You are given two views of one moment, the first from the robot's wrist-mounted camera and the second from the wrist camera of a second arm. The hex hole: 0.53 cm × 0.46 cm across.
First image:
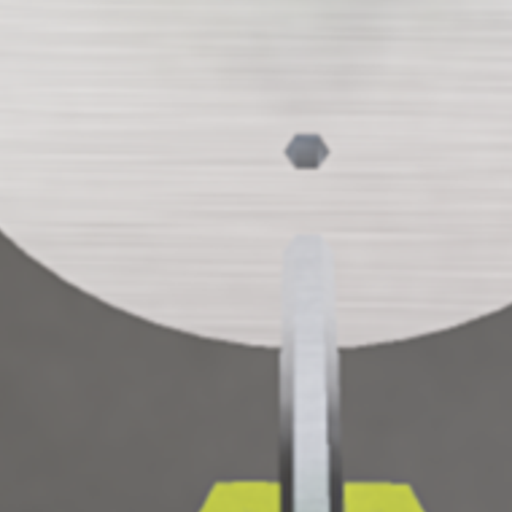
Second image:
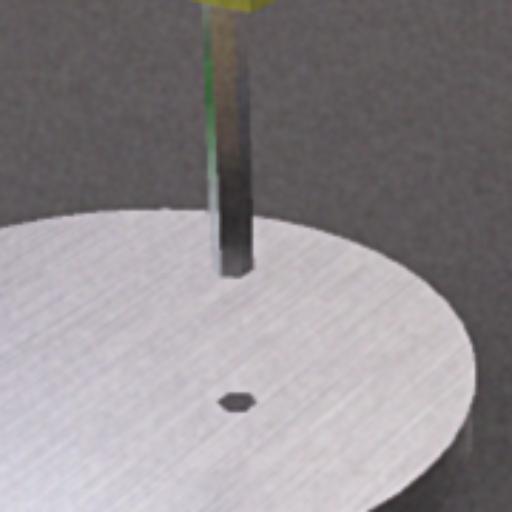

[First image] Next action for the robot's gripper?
It's lined up and straight, so guide it straight in.
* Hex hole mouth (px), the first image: [306, 151]
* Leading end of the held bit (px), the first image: [308, 251]
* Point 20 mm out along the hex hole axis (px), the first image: [308, 262]
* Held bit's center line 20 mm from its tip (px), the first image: [309, 392]
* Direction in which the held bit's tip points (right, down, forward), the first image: [0.00, -0.40, 0.92]
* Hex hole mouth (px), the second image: [237, 402]
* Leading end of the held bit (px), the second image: [233, 271]
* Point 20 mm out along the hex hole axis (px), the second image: [232, 258]
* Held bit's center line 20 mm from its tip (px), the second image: [227, 111]
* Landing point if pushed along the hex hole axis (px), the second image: [237, 402]
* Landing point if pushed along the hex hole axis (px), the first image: [306, 151]
